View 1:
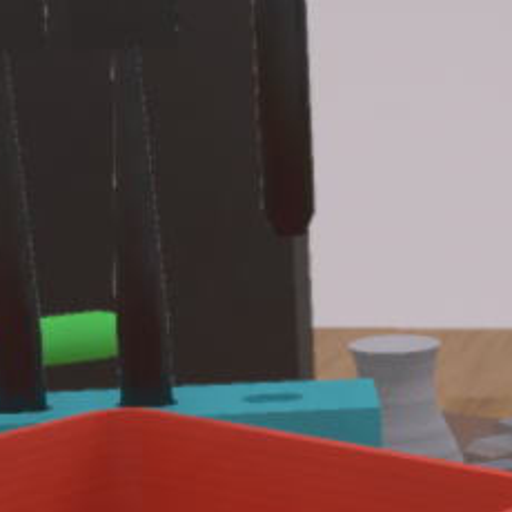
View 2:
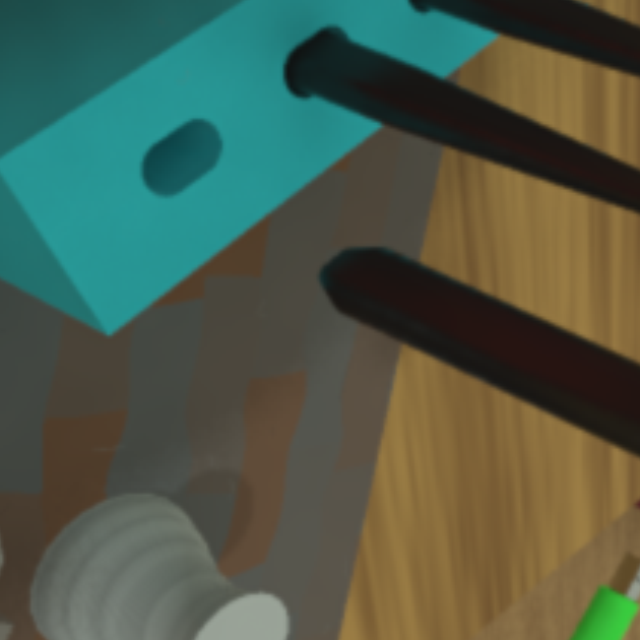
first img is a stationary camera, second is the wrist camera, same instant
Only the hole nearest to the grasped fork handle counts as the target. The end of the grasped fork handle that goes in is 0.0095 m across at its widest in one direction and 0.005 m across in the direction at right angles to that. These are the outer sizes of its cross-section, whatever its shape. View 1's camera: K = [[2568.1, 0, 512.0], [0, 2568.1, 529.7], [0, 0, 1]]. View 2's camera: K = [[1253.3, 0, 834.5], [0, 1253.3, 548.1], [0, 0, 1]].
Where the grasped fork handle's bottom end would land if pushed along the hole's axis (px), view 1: [297, 396]
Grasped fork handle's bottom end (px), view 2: [338, 267]
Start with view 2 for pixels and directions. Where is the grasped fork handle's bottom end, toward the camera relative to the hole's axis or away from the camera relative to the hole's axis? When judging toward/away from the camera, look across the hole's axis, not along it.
Toward
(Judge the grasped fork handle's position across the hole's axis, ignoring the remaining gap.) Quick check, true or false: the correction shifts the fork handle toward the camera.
False
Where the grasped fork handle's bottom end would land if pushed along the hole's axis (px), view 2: [153, 181]
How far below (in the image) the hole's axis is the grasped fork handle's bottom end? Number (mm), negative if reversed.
3.9
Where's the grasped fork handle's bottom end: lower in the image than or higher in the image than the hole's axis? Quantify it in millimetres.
Lower, 3.9 mm
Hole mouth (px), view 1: [272, 397]
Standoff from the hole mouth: 29.6 mm
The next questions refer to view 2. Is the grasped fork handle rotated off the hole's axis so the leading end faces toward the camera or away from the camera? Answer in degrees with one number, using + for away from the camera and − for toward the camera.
0
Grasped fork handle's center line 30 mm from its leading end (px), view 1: [282, 64]
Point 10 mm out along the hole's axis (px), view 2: [242, 185]
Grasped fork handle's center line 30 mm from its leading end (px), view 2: [551, 368]
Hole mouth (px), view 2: [182, 158]
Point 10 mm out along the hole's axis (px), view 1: [269, 343]
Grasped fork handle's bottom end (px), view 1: [290, 234]
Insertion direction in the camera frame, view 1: [0.02, 0.96, 0.26]
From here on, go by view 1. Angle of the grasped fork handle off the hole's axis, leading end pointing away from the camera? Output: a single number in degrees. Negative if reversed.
0
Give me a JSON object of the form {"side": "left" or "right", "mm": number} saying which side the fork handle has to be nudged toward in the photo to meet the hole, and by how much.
{"side": "left", "mm": 4.6}
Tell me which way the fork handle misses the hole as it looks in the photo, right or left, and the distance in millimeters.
Right, 4.6 millimeters
